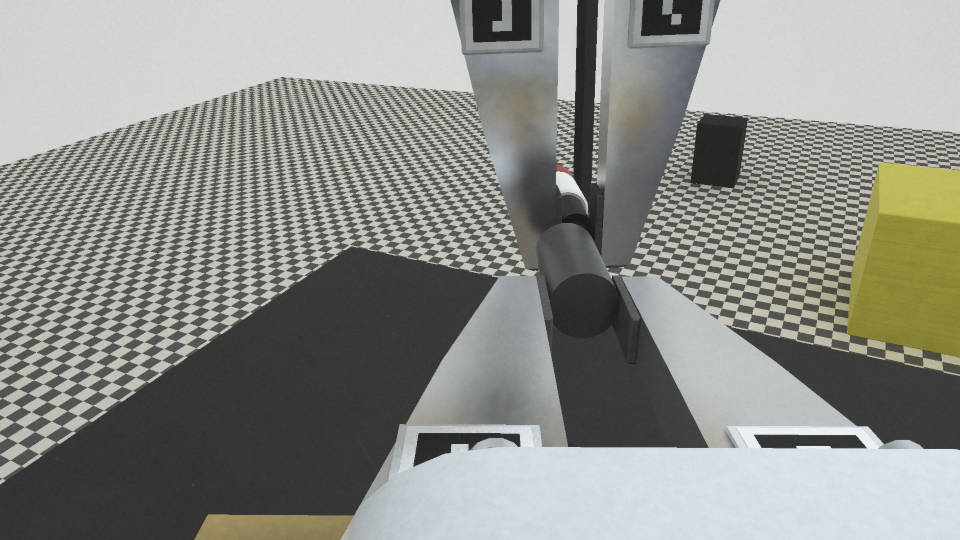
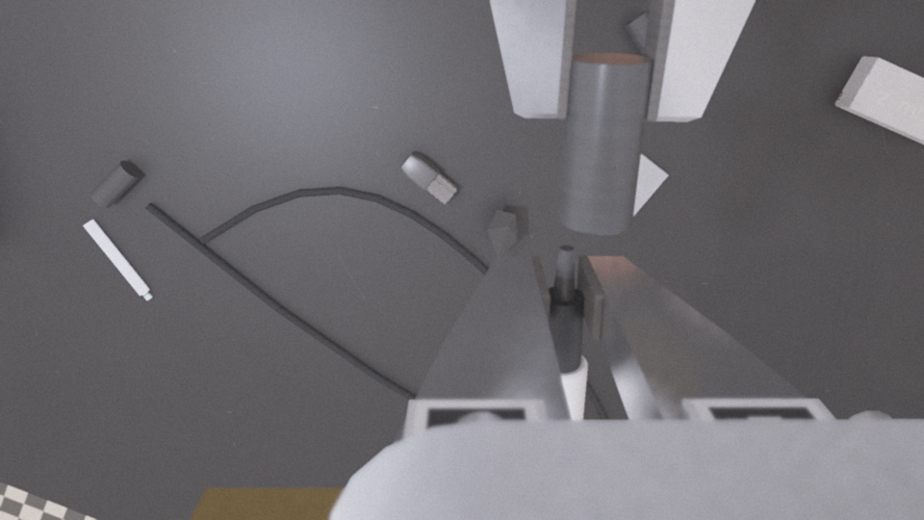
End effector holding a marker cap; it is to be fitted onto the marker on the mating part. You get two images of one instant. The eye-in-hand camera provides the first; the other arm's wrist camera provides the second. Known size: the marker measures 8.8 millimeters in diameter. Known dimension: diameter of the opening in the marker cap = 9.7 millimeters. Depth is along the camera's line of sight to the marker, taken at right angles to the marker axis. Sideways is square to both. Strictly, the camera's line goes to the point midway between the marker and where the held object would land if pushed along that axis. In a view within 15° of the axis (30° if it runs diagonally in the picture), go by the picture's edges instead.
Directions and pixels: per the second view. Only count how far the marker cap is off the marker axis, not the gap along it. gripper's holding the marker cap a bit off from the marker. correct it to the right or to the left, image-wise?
to the left
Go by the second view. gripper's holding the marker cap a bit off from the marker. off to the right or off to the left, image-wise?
to the right
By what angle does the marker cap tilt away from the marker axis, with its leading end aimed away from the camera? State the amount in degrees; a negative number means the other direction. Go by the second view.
-1
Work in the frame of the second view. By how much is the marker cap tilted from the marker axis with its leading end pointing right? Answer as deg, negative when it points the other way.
0
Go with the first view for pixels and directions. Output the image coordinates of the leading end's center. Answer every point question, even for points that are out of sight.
(564, 250)
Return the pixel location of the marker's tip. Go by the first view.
(582, 242)
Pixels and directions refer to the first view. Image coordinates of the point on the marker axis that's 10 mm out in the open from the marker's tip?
(589, 258)
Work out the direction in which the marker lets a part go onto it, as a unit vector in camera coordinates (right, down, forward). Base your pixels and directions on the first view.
[-0.02, -0.38, 0.93]
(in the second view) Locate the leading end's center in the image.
(595, 221)
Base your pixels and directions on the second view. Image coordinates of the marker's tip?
(566, 248)
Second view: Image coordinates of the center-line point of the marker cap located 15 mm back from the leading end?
(602, 139)
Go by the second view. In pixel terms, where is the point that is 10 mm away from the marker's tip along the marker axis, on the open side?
(570, 197)
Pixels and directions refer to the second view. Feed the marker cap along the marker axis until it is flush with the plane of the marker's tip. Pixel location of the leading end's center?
(592, 248)
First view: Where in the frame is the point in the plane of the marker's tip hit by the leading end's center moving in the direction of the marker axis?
(561, 242)
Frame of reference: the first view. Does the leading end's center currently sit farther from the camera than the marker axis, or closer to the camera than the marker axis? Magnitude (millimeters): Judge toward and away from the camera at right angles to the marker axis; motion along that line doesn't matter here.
2.1 mm closer
